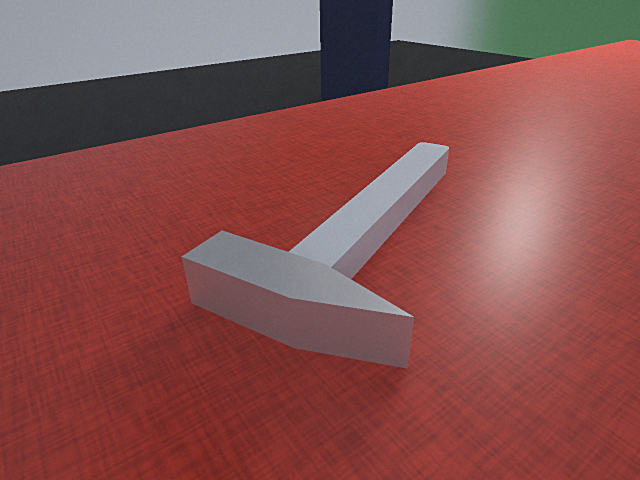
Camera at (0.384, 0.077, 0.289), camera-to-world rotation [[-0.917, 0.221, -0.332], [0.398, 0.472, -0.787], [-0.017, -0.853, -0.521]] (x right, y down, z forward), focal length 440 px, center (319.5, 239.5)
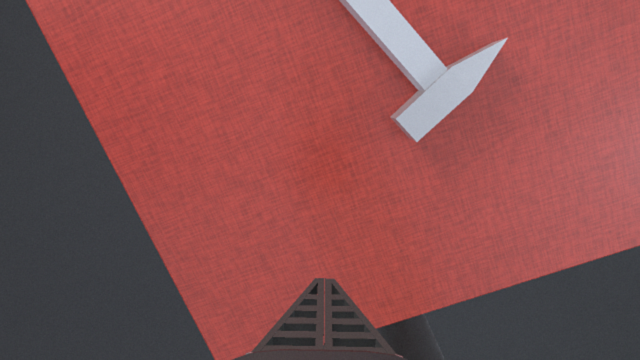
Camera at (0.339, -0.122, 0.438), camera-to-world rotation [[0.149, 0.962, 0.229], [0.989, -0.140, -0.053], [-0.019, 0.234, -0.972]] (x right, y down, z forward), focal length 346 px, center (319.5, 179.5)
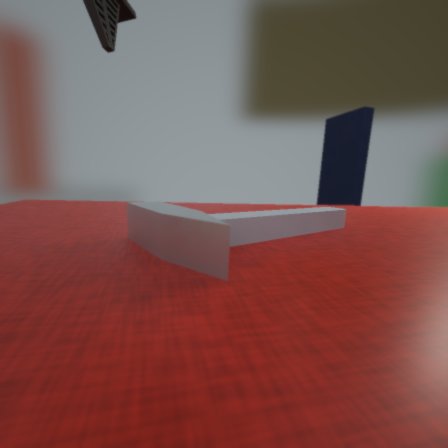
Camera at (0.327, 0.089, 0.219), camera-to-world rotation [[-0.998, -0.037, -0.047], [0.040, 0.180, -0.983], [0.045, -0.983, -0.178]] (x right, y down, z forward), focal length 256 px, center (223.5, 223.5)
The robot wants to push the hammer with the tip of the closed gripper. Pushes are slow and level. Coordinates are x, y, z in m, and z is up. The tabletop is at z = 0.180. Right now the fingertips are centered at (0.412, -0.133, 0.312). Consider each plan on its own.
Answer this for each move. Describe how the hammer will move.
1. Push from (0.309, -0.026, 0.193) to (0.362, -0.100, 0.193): It slides, and turns counterclockwise by about 70° (seen from above).
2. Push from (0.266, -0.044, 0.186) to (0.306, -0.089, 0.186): It slides, and turns counterclockwise by about 25° (seen from above).
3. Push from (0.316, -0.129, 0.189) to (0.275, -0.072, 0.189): It slides, and turns clockwise by about 25° (seen from above).
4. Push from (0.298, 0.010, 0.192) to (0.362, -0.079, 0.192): It slides, and turns counterclockwise by about 25° (seen from above).
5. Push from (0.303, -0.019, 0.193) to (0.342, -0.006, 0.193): It slides, and turns clockwise by about 25° (seen from above).
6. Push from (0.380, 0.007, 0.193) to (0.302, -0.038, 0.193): It slides, and turns counterclockwise by about 45° (seen from above).
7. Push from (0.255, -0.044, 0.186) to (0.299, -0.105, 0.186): It slides, and turns counterclockwise by about 30° (seen from above).
